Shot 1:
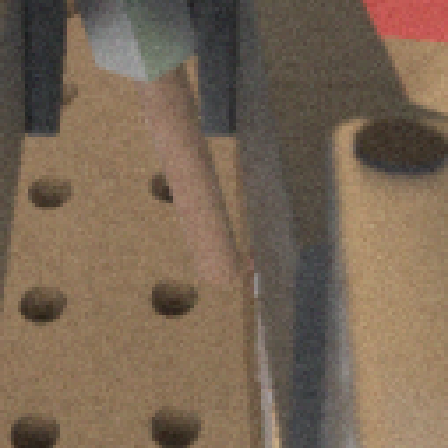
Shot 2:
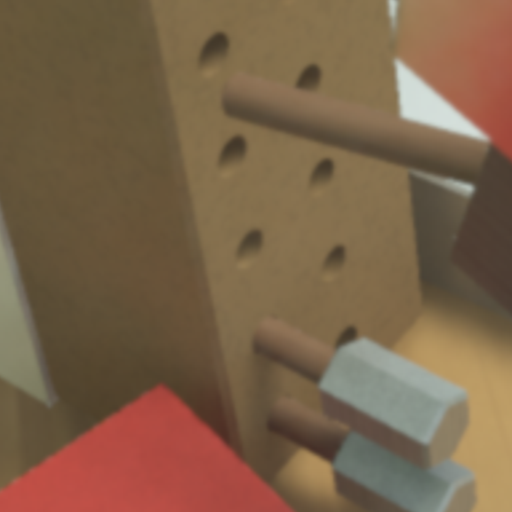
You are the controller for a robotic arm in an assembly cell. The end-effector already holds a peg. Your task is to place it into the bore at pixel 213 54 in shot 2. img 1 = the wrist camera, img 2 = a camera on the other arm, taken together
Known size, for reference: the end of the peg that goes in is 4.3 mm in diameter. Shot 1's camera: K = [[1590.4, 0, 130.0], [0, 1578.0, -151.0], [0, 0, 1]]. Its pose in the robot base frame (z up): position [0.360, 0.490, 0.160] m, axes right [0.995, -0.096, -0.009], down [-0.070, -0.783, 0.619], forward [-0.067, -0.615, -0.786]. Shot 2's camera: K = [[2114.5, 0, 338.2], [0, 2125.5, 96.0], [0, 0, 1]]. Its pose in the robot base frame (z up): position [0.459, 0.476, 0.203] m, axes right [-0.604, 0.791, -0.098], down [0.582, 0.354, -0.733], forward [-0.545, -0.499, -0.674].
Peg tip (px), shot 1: (219, 265)
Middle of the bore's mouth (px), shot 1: (173, 297)
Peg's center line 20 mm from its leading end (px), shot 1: (179, 138)
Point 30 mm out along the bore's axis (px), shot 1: (144, 83)
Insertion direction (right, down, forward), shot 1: [0.10, 0.78, 0.61]
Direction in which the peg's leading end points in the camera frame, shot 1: [0.20, 0.72, 0.67]
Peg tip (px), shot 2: (232, 94)
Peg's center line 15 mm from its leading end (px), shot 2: (366, 131)
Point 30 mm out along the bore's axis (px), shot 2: (464, 167)
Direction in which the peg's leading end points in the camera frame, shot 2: [-0.84, -0.23, 0.49]
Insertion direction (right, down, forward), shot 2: [-0.79, -0.35, 0.50]
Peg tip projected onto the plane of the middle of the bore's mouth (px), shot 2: (179, 69)
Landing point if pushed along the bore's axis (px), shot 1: (223, 309)

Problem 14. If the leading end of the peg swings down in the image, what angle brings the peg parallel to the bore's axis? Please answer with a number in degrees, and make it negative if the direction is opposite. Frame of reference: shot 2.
-8

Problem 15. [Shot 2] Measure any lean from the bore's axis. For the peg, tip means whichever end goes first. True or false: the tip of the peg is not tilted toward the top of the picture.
True

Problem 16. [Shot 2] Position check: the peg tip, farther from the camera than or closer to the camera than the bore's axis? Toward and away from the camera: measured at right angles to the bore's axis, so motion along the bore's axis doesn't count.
Closer

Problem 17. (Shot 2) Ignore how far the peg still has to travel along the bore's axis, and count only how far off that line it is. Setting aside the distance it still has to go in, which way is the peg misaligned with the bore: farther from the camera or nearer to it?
Nearer

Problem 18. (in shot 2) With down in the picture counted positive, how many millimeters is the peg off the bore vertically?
2.8 mm

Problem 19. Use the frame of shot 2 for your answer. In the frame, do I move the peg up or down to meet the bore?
up
